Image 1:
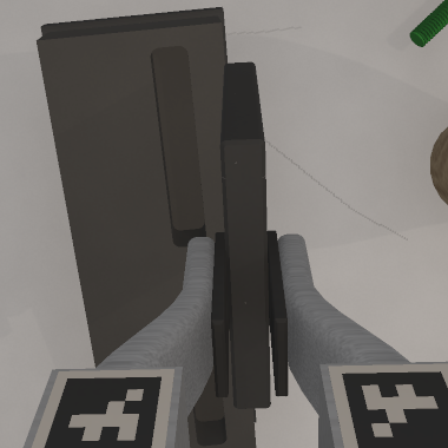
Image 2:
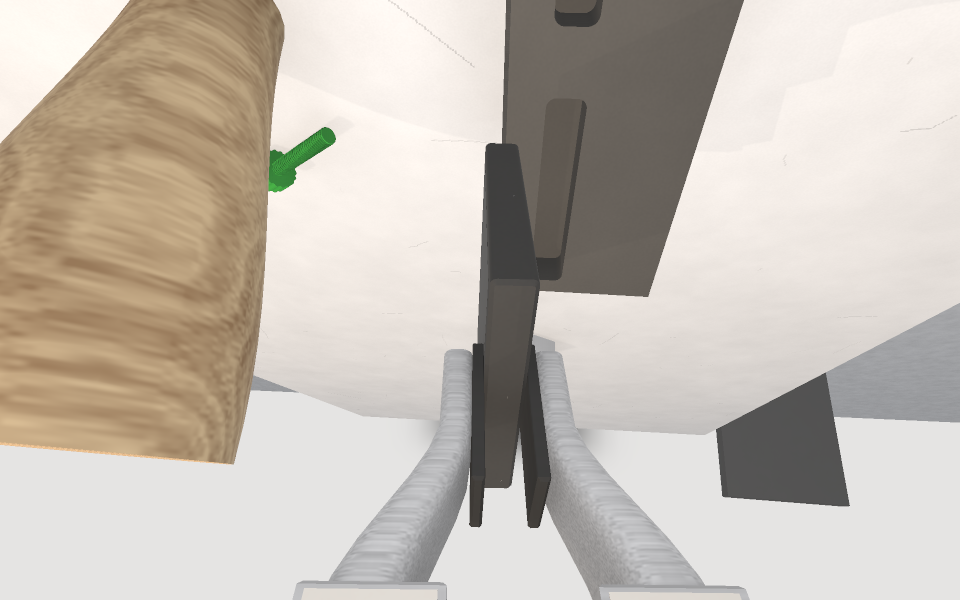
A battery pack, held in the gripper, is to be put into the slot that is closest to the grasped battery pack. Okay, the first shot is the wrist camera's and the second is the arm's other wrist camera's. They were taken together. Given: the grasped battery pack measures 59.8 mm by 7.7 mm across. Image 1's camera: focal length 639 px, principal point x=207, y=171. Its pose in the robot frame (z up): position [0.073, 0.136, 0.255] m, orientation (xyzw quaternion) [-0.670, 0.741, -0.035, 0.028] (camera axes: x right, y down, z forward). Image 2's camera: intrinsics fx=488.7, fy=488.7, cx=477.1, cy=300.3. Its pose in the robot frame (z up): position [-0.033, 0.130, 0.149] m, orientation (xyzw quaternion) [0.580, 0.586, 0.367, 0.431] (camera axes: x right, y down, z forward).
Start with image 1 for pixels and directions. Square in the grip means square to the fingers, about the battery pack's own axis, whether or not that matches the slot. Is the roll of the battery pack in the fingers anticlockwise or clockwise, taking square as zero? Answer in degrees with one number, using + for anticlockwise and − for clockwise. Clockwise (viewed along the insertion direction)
0
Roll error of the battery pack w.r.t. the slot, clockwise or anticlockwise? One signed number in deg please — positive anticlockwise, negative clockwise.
-2
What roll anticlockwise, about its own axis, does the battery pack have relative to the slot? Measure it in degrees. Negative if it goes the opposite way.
-2
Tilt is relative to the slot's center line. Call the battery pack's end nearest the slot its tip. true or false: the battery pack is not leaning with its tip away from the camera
true
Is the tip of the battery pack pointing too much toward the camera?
Yes
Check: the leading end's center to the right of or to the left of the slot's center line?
Right
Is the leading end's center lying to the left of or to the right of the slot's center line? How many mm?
17 mm right
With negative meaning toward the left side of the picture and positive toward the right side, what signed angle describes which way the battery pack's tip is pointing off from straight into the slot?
+5°
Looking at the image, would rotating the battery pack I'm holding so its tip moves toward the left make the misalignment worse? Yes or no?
No
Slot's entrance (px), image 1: x=180, y=152
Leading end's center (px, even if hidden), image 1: x=243, y=173
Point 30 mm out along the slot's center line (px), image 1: x=180, y=188
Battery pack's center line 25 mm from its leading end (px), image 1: x=245, y=218
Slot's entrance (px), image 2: x=554, y=202
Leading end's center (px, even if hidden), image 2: x=495, y=249
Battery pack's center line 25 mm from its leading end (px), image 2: x=498, y=309
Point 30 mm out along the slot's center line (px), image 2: x=557, y=265
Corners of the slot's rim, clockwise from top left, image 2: x=546, y=98, x=588, y=99, x=561, y=280, x=530, y=279
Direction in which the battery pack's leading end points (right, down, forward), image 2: [0.00, -0.64, 0.77]
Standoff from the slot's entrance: 24 mm
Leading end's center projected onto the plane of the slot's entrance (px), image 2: x=500, y=201
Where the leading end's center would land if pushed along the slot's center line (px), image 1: x=235, y=145
